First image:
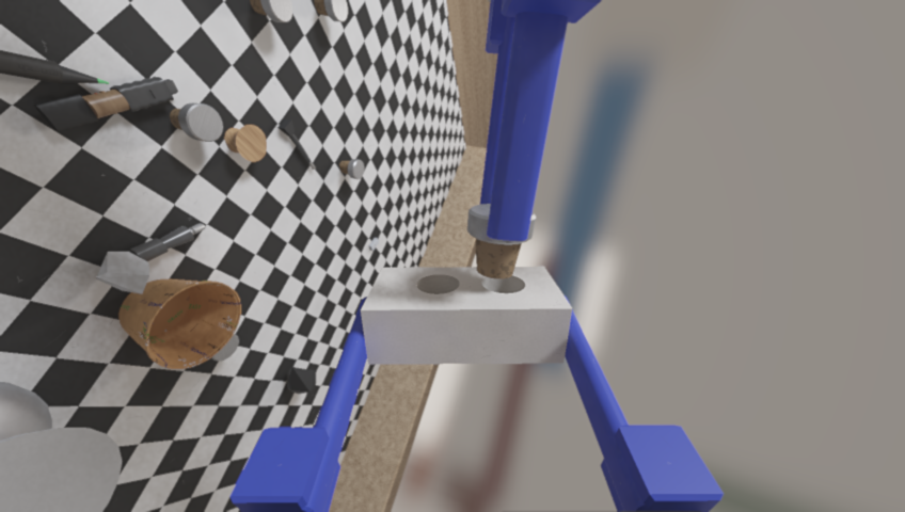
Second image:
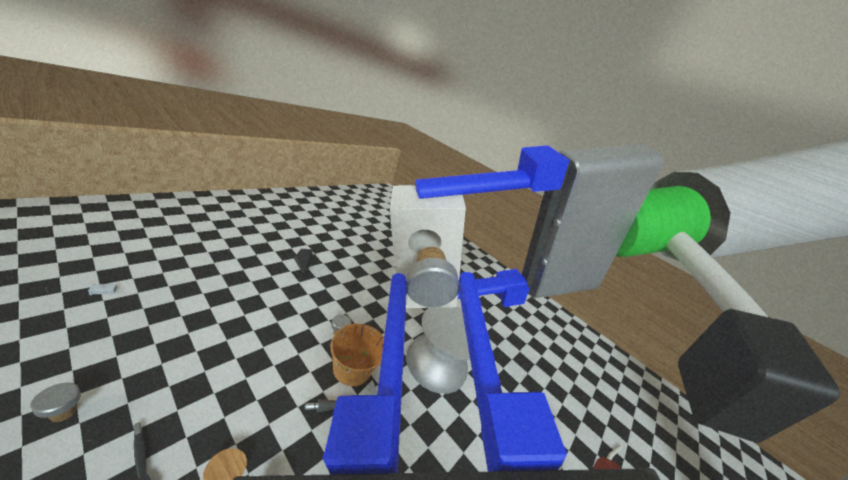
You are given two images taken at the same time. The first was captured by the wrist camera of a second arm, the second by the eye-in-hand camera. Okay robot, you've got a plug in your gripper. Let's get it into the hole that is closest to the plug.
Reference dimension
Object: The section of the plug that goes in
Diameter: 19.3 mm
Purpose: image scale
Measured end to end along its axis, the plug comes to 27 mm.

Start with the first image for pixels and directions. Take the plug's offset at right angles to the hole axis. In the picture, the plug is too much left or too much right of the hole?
Too much left
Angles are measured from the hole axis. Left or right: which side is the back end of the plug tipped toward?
Right
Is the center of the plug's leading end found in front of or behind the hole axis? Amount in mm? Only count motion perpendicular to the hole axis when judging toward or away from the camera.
In front, 4.3 mm
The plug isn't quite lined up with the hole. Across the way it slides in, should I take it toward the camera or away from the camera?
away
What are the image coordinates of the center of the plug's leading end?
(494, 271)
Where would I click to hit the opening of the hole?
(503, 283)
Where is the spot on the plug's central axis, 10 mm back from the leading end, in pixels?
(497, 249)
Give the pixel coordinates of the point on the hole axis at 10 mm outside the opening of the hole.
(504, 263)
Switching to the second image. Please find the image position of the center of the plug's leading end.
(431, 257)
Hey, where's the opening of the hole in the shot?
(424, 242)
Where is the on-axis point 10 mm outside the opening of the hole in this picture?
(425, 254)
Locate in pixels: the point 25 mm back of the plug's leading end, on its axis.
(432, 287)
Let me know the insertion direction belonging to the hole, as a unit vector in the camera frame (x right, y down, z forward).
[-0.01, -0.62, 0.78]
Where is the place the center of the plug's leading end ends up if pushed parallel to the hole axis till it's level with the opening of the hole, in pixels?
(430, 249)
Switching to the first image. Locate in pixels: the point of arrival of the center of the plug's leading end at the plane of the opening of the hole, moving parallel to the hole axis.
(493, 286)
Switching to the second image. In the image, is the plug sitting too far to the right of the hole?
Yes
